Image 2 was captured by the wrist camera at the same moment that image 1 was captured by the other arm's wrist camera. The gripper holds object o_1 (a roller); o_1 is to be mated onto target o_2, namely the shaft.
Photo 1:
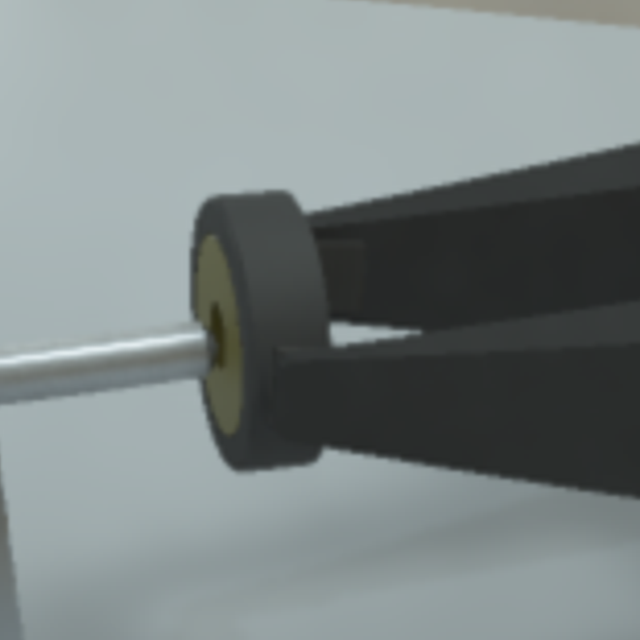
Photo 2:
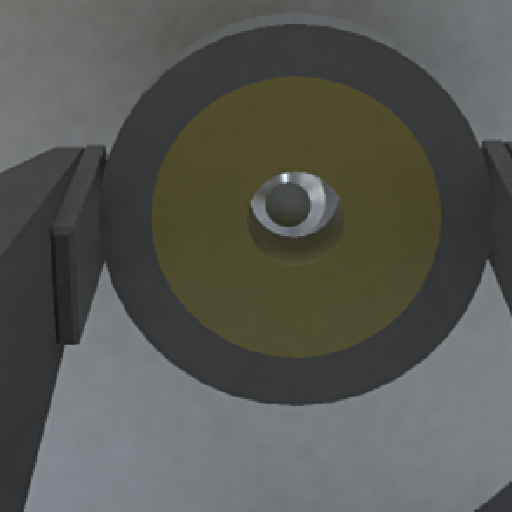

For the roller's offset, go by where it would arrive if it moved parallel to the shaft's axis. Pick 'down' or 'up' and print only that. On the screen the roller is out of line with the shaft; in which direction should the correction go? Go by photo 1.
down

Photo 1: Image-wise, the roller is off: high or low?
High

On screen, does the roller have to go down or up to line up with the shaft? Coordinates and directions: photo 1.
Down

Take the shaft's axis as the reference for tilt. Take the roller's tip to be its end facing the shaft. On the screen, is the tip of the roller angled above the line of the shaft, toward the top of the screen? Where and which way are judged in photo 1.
Yes
